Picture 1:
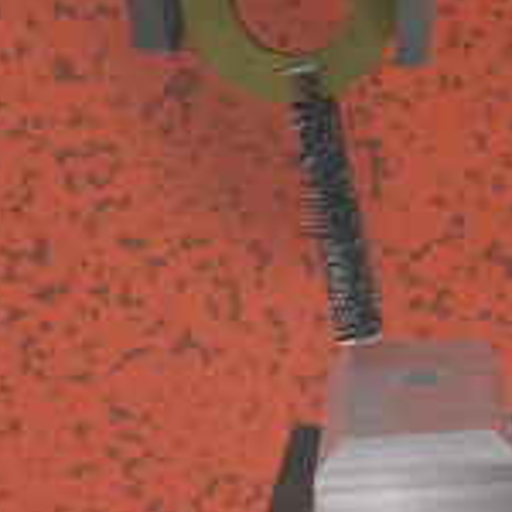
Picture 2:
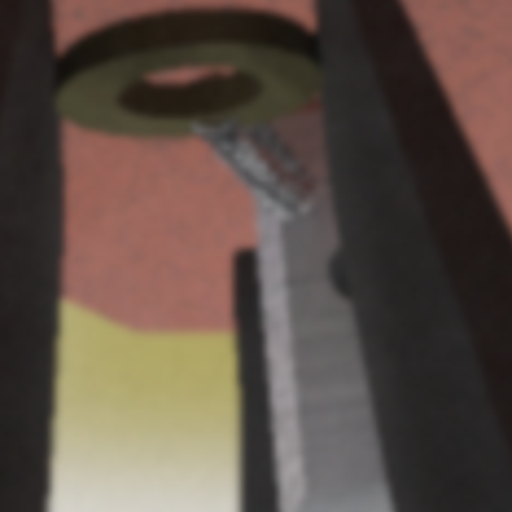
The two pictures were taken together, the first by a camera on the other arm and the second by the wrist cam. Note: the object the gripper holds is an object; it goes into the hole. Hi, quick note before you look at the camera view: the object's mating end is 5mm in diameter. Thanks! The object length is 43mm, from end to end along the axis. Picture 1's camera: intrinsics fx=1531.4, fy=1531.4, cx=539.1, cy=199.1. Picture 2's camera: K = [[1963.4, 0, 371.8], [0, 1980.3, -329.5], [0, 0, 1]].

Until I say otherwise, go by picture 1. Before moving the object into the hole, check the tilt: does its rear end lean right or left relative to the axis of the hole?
Left
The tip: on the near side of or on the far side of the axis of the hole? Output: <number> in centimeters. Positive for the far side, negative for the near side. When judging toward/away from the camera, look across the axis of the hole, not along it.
0.69
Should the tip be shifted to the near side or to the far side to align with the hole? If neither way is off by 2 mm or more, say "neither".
Near side
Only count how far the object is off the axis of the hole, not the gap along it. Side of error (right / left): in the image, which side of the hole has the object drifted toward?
Left
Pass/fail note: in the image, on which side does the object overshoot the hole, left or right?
Left
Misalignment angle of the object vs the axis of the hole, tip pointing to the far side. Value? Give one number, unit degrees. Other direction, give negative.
0.5
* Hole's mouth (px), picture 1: (420, 377)
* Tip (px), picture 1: (361, 337)
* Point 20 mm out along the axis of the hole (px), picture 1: (410, 161)
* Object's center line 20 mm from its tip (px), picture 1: (319, 134)
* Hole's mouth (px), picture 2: (359, 269)
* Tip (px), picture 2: (288, 191)
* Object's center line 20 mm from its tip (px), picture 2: (232, 126)
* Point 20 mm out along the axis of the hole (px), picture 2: (346, 203)
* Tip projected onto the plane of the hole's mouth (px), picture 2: (290, 199)
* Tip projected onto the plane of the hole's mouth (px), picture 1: (362, 362)
